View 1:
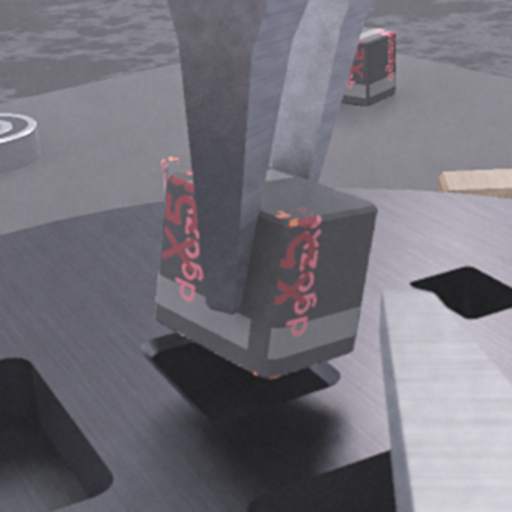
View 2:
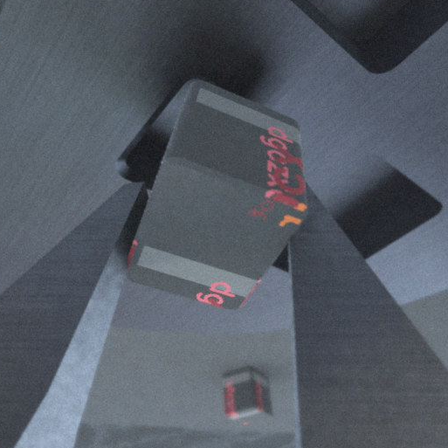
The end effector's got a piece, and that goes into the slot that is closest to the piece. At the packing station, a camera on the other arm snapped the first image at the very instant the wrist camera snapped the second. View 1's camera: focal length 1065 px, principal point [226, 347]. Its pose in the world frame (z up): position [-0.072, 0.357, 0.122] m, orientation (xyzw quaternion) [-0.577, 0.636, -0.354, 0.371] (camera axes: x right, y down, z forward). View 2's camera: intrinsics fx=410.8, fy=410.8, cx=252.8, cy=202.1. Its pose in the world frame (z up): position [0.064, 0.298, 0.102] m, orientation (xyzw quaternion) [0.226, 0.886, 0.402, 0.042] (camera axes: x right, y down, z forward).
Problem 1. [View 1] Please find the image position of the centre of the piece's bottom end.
[252, 336]
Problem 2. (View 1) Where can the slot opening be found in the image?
[237, 361]
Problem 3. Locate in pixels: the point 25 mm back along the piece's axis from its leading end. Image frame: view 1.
[271, 194]
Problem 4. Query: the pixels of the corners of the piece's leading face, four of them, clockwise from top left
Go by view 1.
[154, 320], [241, 299], [353, 352], [266, 380]
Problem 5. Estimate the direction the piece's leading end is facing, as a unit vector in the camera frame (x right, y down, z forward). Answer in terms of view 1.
[-0.11, 0.91, 0.40]
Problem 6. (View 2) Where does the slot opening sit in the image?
[197, 152]
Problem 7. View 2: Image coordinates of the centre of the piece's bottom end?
[222, 157]
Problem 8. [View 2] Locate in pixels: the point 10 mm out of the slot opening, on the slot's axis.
[198, 182]
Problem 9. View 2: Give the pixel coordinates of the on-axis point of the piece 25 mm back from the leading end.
[208, 244]
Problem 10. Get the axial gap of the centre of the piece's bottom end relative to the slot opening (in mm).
8.9 mm
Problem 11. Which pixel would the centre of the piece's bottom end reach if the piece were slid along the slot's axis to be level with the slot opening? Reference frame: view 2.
[220, 130]
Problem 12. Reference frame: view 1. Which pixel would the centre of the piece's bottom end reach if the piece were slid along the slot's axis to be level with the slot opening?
[255, 381]
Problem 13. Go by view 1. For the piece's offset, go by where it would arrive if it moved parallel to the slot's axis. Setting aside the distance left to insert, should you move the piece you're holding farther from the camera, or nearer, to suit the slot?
Farther
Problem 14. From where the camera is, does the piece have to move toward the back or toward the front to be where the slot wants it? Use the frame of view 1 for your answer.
back
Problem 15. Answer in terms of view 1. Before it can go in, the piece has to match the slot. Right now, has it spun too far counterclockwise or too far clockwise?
counterclockwise
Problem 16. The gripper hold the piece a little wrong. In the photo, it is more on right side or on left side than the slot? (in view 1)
Right side
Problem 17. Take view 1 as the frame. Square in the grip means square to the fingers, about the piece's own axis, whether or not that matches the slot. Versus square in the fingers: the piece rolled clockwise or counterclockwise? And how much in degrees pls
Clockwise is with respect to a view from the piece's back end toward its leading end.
Clockwise, 26 deg
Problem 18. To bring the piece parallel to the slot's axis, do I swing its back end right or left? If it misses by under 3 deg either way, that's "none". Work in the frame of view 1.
Left
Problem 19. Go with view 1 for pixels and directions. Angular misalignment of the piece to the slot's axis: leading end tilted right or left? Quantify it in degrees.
Left, 10 deg
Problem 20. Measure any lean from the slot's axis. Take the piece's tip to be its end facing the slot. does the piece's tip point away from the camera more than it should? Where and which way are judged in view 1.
no
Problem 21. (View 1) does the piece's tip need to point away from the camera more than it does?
yes
